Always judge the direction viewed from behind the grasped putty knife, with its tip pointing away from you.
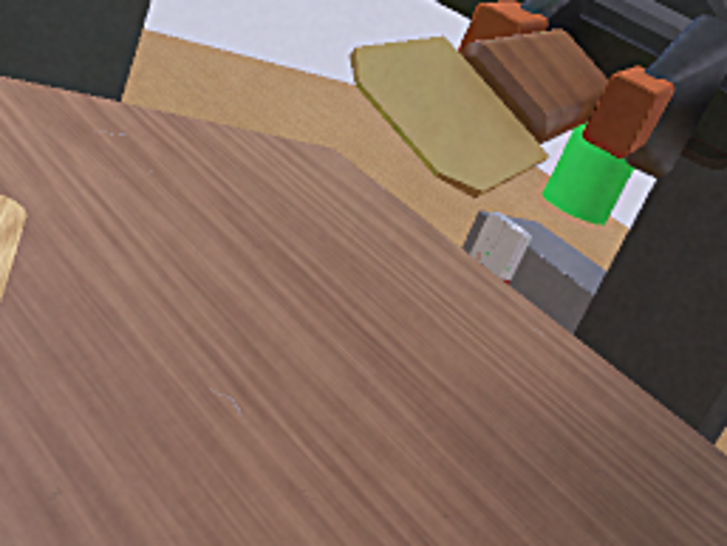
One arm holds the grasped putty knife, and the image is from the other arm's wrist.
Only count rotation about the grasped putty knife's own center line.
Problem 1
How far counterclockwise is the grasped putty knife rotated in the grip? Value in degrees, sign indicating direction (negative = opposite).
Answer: +20

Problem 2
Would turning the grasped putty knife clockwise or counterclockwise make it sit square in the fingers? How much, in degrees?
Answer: Clockwise, 20°
